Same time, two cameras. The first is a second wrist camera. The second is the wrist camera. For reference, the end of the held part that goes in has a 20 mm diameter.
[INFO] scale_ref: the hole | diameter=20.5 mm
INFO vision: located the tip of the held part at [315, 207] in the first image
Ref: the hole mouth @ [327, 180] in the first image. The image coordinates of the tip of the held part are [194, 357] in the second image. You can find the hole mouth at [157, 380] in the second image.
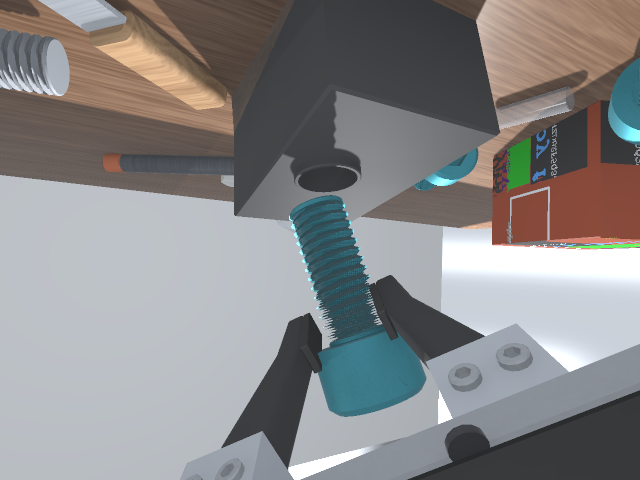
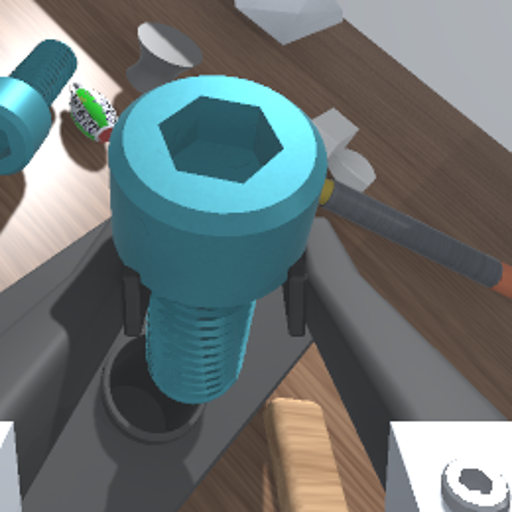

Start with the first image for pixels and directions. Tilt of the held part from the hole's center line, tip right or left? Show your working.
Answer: Tip at [315, 207]
50 mm back along its center line: [363, 351]
If it were straight, that would be at [324, 359]
The difference has a component of 39.1 px right
At about 3.22 px/mm, that's 39.1 / 3.22 = 12.1 mm
Its tail end leans asin(12.1 / 50) = 14° that way, so its tip points left
Answer: Left
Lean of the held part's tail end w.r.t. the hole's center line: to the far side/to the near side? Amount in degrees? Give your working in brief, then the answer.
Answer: If it were straight, the held part would be seen about 70° from end-on
It's seen about 71° from end-on
Its tail end leans 71 - 70 = 1° to the far side, so its tip points to the near side
Answer: 1° to the far side
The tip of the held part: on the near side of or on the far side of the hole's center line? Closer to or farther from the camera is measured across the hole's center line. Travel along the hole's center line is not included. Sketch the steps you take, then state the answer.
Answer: The first image: tip at [315, 207], hole at [327, 180]
The second image: tip at [194, 357], hole at [157, 380]
Let g be the gap along the axis, d the offset away from the first image's camera, and s the offset to the right in the first image
s ≈ -4.8 mm
In the first image it looks 8.9 mm out along the axis: 0.91 g + 0.41 d + 0.01 s = 8.9
In the second image it looks 7.7 mm out along the axis: 0.41 g + 0.87 d - 0.27 s = 7.7
Solving: g = 8.3 mm, d = 3.5 mm
Answer: Far side
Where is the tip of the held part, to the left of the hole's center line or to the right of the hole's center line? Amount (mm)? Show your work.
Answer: Tip at [315, 207], hole at [327, 180]
Gap along the axis ≈ 8.2 mm
Pushed straight in, it lands at [314, 185]
Its miss has a component of 13.9 px left
Scale that way ≈ 2.88 px/mm
Offset = 13.9 / 2.88 = 4.8 mm
Answer: 4.8 mm left
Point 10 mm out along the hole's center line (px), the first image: [329, 207]
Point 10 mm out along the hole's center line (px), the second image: [170, 362]
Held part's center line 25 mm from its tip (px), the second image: [202, 291]
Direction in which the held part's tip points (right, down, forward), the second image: [-0.10, 0.75, 0.65]
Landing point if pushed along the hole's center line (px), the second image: [183, 372]
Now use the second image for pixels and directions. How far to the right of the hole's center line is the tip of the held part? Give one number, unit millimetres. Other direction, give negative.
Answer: 5.5
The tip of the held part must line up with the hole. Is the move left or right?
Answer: Left
